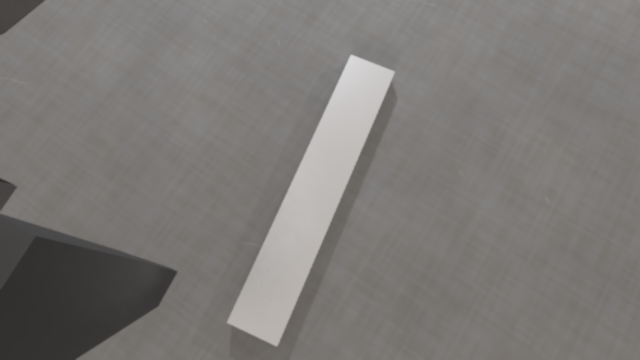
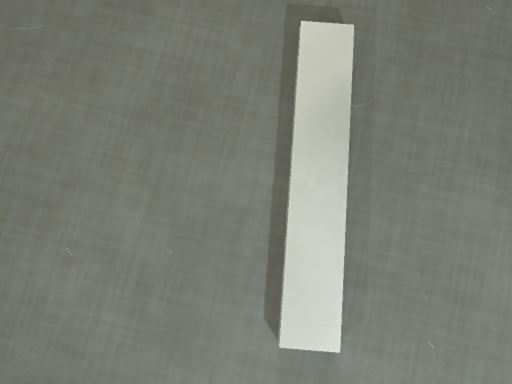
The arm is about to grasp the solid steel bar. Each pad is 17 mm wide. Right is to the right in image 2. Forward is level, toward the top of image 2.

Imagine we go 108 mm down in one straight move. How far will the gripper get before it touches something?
About 73 mm
